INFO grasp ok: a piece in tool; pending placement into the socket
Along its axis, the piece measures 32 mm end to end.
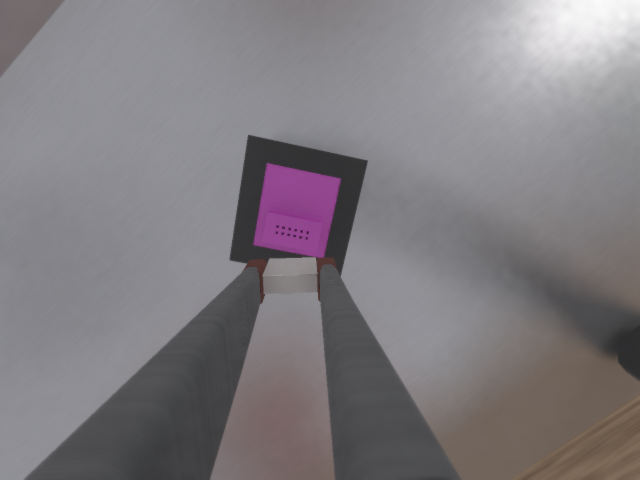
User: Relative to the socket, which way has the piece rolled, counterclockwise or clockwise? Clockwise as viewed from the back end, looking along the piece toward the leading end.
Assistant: counterclockwise
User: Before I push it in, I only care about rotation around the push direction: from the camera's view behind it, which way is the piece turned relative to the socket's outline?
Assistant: Counterclockwise
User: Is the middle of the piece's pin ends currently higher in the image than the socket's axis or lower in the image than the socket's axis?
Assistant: lower
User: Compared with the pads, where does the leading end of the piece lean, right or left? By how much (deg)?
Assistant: 0°
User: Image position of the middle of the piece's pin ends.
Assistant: (293, 262)
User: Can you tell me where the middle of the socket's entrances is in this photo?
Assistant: (292, 232)
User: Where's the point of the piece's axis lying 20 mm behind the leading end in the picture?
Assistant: (291, 275)
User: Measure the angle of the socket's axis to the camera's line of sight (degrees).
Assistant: 13
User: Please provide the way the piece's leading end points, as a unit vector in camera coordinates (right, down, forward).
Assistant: [-0.04, -0.21, 0.98]
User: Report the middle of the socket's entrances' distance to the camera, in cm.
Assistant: 19.2 cm
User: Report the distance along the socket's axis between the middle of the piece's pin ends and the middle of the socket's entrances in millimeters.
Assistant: Unclear from nearly end-on: roughly 13 to 33 mm. A side view would help.
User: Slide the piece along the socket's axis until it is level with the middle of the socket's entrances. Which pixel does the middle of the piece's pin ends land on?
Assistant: (296, 247)
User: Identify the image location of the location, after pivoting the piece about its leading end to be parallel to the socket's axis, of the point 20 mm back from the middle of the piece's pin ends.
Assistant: (291, 276)
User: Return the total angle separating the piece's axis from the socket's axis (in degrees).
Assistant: 2
